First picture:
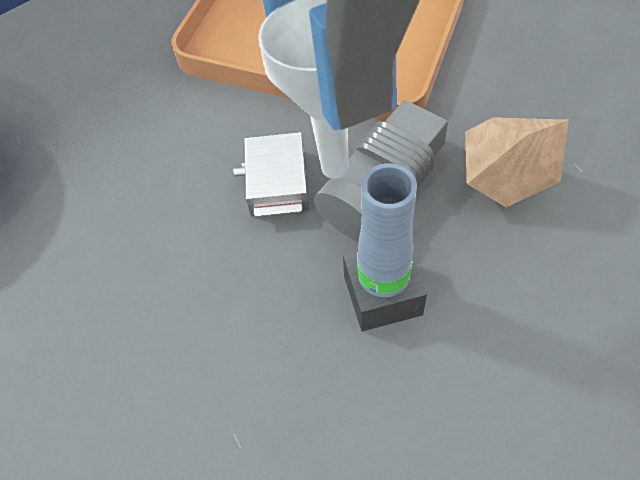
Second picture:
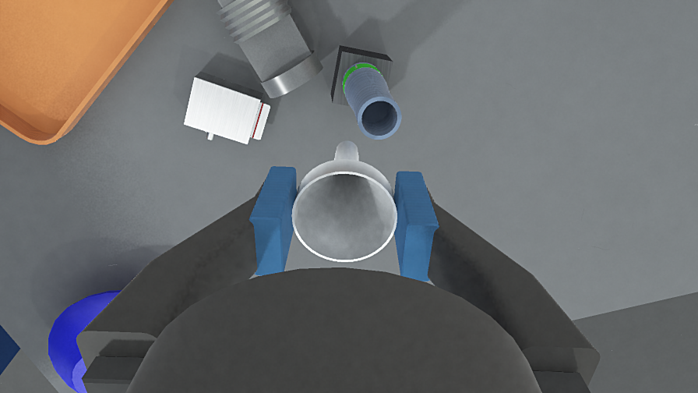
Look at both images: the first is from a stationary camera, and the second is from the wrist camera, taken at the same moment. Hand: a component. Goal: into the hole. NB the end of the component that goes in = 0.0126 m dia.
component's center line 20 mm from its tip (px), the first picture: (330, 129)
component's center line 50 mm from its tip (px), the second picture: (345, 203)

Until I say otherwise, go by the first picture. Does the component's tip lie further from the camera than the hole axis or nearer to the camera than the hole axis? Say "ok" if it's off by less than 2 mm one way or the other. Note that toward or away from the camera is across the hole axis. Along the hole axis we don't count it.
further
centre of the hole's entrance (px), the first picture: (389, 185)
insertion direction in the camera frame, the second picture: [-0.08, -0.47, 0.88]

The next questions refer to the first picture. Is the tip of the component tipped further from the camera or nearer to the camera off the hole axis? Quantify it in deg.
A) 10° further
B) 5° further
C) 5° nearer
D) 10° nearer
C

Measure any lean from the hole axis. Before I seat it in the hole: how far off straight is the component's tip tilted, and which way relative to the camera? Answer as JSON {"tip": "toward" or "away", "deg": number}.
{"tip": "toward", "deg": 5}
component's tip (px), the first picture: (335, 168)
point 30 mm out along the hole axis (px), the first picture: (392, 132)
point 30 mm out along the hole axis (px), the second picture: (390, 142)
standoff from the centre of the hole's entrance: 2.0 mm
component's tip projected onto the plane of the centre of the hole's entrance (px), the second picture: (346, 149)
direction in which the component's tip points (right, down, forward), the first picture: [0.10, 0.58, 0.81]
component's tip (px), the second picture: (347, 150)

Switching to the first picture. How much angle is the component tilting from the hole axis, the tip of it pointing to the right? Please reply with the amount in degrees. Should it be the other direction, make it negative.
3

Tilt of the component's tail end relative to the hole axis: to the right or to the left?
left
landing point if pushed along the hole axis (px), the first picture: (335, 171)
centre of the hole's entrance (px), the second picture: (379, 118)

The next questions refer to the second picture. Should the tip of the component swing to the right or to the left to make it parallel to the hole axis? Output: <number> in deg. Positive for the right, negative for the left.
-5

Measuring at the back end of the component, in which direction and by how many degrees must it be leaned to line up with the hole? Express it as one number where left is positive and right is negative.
-5°
